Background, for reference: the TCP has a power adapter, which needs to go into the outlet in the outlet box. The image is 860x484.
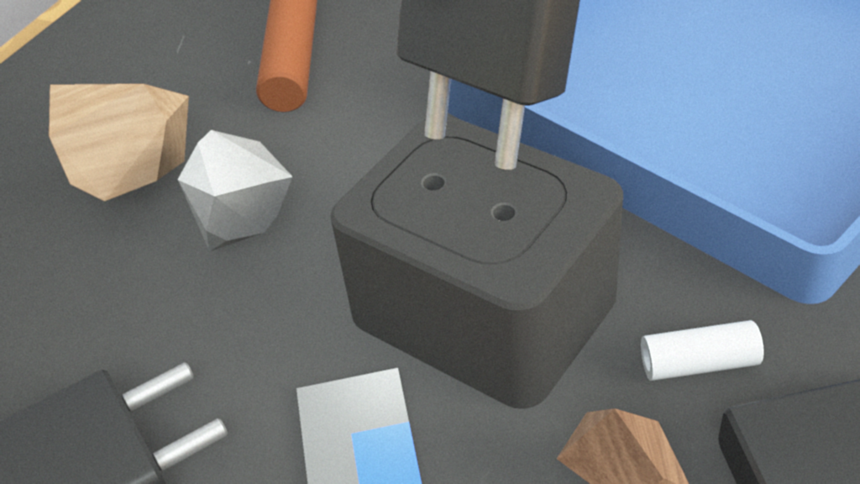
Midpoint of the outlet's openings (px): [468, 196]
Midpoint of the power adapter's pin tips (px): [468, 151]
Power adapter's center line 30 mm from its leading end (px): [486, 8]
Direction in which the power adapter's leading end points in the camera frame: [-0.10, 0.88, 0.46]
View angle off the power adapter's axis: 68°
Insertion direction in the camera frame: [0.08, 0.69, 0.72]
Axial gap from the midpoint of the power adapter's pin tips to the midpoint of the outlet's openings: 19.3 mm
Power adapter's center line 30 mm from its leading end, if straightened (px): [459, 30]
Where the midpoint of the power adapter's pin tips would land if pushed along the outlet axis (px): [473, 217]

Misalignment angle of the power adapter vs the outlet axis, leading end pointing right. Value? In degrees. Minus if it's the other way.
-11

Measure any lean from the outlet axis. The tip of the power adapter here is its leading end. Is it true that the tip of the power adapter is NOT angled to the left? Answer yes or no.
no

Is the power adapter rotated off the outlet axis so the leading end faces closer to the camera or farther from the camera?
Closer

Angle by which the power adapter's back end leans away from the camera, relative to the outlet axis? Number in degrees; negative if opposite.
19

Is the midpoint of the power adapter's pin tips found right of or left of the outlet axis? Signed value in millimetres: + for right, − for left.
0.9

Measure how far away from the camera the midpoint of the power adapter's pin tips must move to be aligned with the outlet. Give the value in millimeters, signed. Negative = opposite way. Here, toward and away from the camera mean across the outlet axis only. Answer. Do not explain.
6.9

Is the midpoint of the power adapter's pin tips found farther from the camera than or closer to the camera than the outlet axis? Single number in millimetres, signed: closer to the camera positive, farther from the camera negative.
6.9

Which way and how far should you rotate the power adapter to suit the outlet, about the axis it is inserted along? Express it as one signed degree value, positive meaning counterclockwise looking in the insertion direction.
+7°
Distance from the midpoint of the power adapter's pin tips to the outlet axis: 6.9 mm
